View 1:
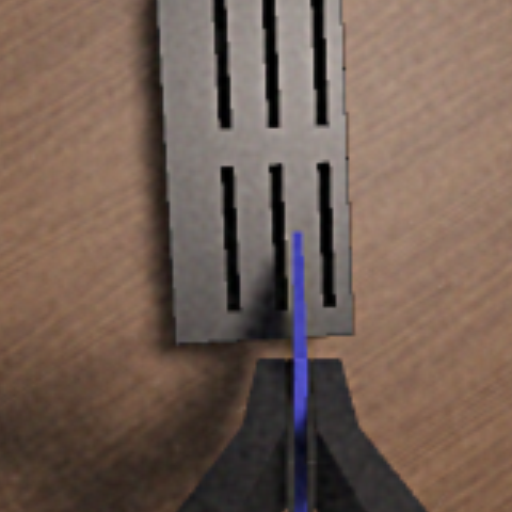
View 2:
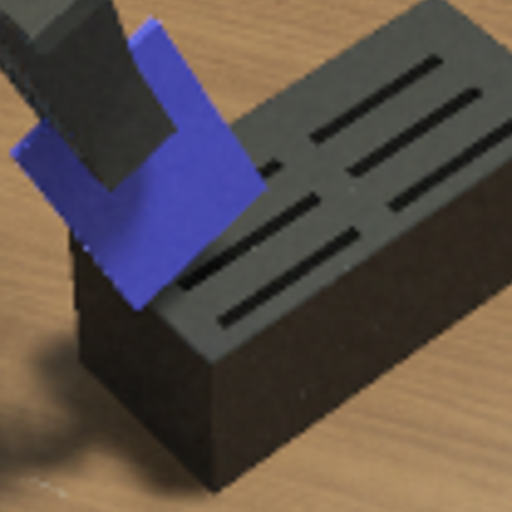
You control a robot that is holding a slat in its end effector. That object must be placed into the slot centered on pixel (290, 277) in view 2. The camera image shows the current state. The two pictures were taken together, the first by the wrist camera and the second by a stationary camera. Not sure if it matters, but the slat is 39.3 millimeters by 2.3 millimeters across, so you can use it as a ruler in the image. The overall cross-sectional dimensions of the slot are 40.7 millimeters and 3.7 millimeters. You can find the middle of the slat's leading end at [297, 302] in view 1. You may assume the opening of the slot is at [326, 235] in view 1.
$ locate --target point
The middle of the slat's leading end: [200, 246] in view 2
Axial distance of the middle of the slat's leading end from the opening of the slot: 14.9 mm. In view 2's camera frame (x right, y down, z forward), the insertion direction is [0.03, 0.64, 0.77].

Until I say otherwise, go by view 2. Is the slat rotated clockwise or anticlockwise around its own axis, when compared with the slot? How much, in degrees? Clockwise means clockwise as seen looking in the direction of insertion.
Clockwise, 1 deg
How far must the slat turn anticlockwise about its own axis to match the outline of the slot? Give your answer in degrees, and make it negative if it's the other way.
1
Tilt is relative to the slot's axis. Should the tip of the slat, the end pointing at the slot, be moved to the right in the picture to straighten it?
No
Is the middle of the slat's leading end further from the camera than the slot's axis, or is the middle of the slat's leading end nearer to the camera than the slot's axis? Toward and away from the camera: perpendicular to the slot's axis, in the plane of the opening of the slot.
Nearer
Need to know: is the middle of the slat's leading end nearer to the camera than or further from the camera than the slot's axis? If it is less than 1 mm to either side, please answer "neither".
Nearer
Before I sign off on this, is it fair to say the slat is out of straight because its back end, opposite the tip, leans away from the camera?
No
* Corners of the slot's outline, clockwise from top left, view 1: [317, 162], [330, 162], [335, 307], [322, 307]
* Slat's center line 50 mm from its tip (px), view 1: [299, 401]
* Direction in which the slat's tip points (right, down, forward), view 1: [0.00, -0.43, 0.90]
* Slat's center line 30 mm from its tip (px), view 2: [150, 179]
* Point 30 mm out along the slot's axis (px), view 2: [291, 191]
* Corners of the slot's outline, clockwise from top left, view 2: [214, 319], [352, 226], [363, 235], [225, 329]
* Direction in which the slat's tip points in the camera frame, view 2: [0.35, 0.49, 0.80]
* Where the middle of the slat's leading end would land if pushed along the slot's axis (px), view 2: [201, 288]
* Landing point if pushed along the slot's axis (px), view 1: [292, 297]
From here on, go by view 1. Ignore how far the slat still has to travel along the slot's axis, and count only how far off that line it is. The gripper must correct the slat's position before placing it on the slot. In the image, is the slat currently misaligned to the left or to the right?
To the left
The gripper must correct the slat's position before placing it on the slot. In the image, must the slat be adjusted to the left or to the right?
To the right
